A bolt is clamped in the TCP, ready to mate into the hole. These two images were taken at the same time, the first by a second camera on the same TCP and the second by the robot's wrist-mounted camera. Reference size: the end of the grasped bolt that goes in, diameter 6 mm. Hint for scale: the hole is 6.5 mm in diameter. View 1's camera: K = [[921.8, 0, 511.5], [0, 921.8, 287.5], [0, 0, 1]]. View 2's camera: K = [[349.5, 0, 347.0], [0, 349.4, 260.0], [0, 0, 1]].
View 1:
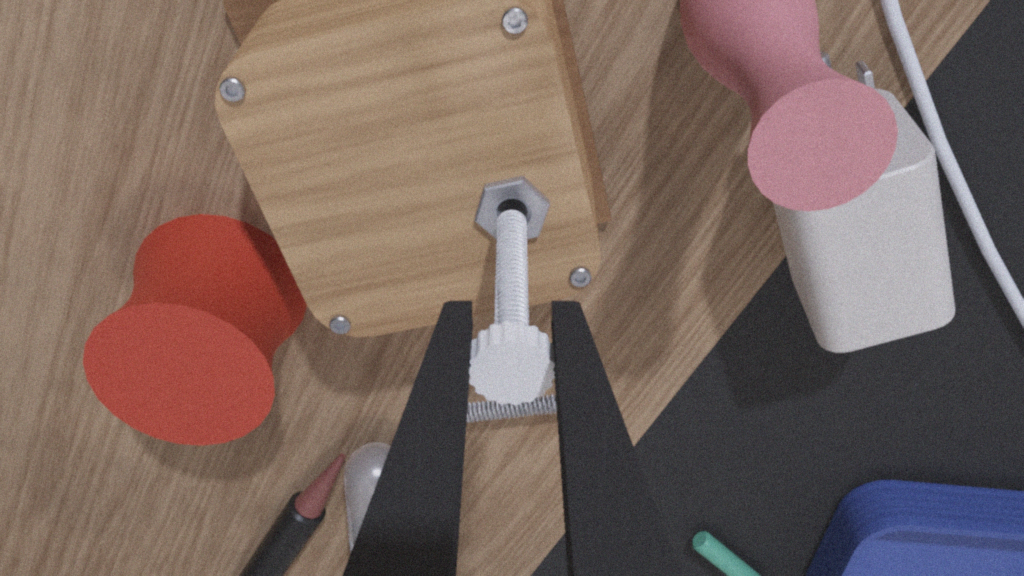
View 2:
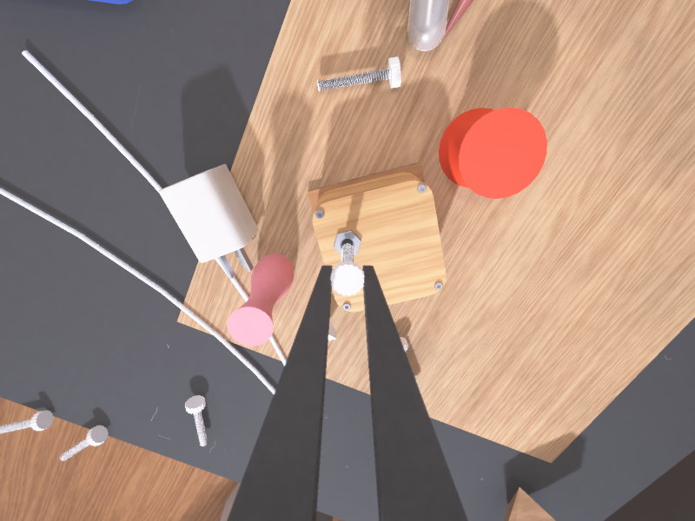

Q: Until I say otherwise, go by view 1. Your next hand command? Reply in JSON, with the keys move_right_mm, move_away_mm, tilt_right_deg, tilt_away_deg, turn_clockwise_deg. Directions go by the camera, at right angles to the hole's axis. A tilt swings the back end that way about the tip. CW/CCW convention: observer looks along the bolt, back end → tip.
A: {"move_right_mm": 0.0, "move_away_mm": 0.8, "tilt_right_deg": -1, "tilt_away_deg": -2, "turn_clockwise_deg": 0}
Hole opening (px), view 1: x=512, y=214
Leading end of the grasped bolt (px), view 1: x=511, y=221
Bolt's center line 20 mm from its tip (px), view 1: x=511, y=282
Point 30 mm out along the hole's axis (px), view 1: x=510, y=301
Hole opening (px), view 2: x=347, y=244
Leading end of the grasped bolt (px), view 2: x=347, y=248
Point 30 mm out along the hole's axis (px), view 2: x=348, y=265
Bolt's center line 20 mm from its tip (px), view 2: x=347, y=260
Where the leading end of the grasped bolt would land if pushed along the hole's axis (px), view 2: x=347, y=245
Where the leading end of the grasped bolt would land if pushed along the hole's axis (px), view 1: x=512, y=210
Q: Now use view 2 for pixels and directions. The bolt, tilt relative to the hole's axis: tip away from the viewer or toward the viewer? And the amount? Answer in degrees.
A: 2 degrees away
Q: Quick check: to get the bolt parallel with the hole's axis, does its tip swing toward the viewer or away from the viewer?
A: Toward
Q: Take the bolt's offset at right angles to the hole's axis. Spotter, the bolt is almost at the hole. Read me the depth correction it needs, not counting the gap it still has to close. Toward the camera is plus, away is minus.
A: +0.8 mm
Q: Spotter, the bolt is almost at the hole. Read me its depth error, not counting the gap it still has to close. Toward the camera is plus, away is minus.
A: -0.8 mm
